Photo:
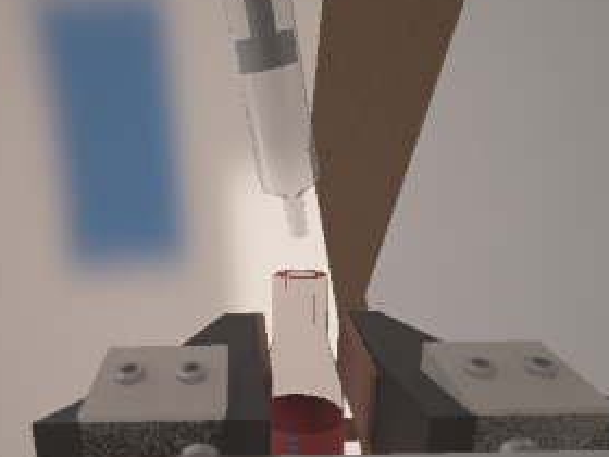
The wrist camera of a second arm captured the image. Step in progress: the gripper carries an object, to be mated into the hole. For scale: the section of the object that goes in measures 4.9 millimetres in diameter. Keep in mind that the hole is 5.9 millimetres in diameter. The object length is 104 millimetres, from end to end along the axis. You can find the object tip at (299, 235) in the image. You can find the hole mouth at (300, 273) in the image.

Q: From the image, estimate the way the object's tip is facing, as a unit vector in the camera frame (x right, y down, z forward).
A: [0.20, 0.89, 0.41]

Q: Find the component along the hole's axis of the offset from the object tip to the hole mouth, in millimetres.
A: 5.7 mm

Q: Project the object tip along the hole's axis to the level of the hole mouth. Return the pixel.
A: (299, 258)

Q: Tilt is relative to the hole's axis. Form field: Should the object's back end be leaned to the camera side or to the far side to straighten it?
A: The back end should be leaned 18° to the far side.

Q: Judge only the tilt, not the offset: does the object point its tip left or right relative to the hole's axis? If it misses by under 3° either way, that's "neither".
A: right

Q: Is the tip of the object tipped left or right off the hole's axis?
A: right

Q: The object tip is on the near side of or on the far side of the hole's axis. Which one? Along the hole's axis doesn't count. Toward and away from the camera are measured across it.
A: far side
